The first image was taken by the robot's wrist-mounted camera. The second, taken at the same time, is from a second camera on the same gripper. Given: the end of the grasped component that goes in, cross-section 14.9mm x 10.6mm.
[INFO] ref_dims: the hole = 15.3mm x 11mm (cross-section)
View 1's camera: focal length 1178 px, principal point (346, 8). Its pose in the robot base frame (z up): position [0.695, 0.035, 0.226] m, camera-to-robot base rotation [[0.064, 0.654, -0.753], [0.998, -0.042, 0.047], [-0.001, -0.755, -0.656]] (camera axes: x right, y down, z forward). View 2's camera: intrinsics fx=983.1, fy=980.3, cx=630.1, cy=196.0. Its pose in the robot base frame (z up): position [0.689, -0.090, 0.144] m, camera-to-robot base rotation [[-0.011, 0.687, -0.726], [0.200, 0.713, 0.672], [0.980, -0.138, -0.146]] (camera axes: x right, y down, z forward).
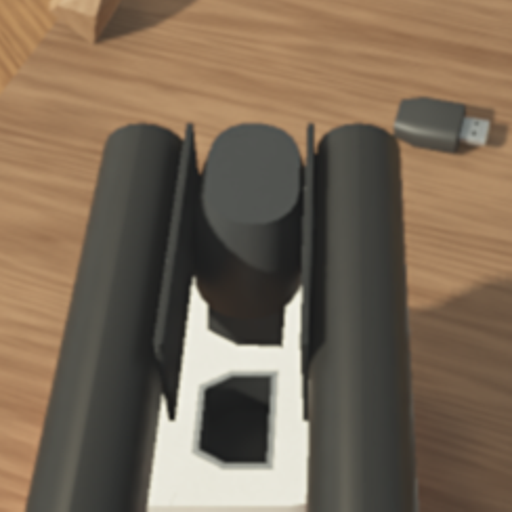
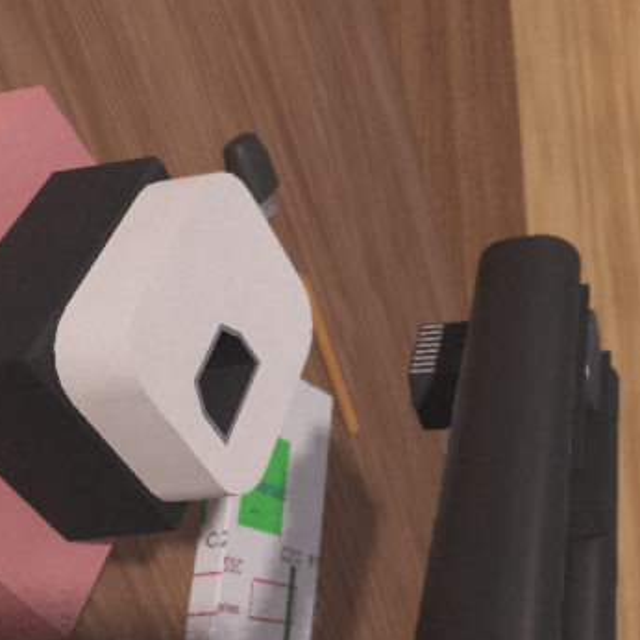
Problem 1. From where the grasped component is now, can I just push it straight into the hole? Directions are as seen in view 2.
Not yet. Swing the grasped component's back end 3 degrees toward the top of the picture and 4 degrees to the near side, pivoting on its leading end. Shift the grasped component 2.7 mm toward the top of the picture and 2.6 mm to the near side. Then guide it straight in.
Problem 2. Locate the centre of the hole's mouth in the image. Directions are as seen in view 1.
(235, 418)
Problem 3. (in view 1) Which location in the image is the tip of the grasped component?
(247, 301)
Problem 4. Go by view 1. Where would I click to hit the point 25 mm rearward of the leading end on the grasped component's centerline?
(252, 184)
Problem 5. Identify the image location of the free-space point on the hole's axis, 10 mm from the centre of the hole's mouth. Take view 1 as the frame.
(231, 384)
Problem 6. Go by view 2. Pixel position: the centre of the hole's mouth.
(226, 377)
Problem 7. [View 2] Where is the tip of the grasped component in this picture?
(422, 371)
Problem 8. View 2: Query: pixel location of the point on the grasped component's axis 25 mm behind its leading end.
(578, 361)
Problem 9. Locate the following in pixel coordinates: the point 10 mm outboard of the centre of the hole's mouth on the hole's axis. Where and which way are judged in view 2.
(283, 370)
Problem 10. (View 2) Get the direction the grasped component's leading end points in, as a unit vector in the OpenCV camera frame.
[-0.99, 0.08, 0.09]
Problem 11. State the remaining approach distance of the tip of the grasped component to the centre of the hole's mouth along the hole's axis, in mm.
31.9 mm
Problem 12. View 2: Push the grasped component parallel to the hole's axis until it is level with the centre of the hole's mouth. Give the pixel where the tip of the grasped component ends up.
(236, 393)
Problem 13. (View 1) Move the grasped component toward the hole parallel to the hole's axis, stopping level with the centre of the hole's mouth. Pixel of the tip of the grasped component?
(258, 420)
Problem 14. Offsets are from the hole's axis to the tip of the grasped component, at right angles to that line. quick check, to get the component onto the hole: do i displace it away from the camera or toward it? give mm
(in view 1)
away from the camera, 0.8 mm
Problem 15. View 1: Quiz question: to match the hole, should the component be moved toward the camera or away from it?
Away from it
